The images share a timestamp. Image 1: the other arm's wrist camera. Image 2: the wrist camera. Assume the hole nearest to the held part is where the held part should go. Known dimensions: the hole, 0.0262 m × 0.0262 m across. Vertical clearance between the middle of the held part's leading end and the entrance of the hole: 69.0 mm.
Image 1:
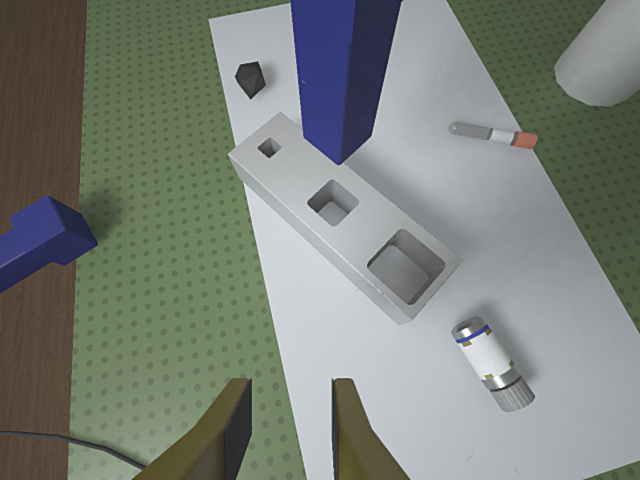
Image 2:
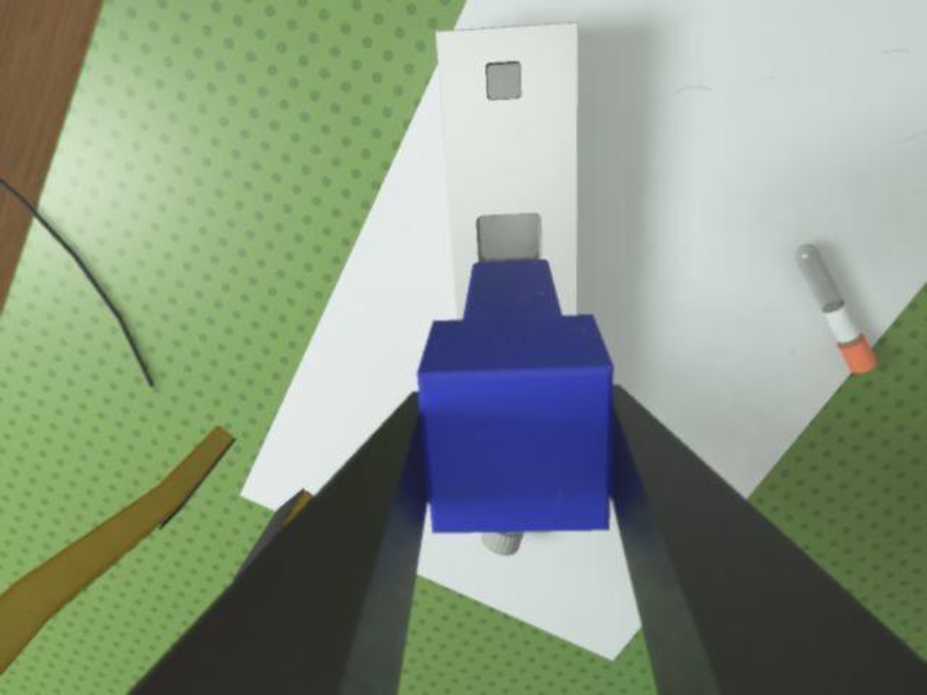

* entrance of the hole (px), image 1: (333,202)
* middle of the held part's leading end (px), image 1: (337,135)
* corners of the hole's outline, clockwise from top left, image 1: (305,202), (332,177), (361,201), (334,228)
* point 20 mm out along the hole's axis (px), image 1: (334,187)
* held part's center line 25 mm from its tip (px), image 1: (340,93)
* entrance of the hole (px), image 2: (509,246)
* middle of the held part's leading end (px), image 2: (511,297)
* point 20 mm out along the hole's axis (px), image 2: (510,258)
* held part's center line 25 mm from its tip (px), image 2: (512,325)
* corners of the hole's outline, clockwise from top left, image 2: (475,215), (541,212), (542,276), (478,279)
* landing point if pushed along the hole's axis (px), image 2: (509,246)
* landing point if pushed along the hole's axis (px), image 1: (333,202)
